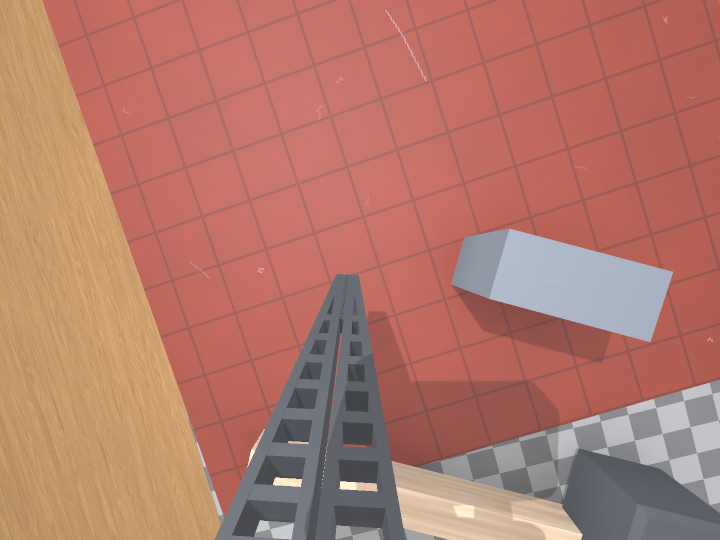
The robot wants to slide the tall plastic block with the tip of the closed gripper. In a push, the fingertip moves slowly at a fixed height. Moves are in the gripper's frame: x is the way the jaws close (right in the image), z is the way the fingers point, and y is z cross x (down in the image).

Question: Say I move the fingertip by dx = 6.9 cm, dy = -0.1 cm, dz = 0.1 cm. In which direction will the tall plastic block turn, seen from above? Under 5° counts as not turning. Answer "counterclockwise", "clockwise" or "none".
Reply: none

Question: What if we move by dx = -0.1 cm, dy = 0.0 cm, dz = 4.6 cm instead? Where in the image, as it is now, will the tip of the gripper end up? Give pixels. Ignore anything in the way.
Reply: (353, 226)

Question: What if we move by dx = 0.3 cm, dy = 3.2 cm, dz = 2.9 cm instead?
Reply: (358, 293)
